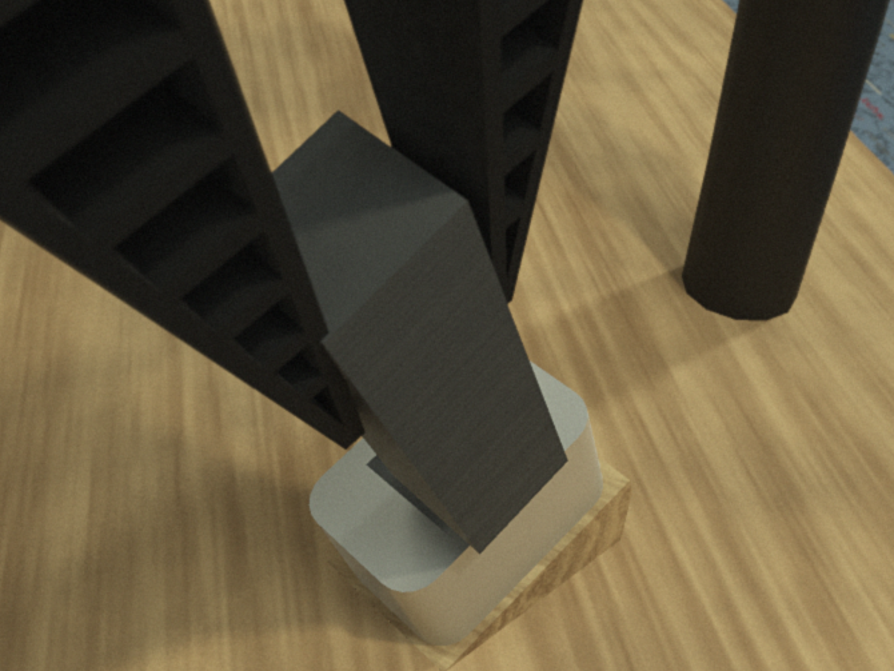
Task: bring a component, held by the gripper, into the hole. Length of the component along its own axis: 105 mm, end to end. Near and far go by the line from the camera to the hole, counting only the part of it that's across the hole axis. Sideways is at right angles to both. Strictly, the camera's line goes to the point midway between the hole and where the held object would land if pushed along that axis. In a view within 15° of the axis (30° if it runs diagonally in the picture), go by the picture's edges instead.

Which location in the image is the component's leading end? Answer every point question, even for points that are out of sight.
[479, 468]
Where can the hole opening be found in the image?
[448, 456]
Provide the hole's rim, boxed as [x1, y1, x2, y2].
[365, 385, 533, 533]
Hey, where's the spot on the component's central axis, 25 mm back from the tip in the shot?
[454, 427]
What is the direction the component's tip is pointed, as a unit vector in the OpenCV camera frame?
[0.23, 0.40, 0.89]
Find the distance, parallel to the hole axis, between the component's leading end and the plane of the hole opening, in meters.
0.0086 m
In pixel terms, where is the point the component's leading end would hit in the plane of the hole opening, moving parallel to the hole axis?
[486, 485]
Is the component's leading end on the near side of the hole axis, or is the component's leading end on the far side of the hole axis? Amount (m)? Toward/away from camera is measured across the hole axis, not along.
near side, 0.0124 m
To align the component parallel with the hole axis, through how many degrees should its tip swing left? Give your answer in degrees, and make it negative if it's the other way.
+4
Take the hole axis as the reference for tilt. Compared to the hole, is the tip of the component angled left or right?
Right.
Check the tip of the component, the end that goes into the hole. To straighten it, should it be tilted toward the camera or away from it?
Toward the camera
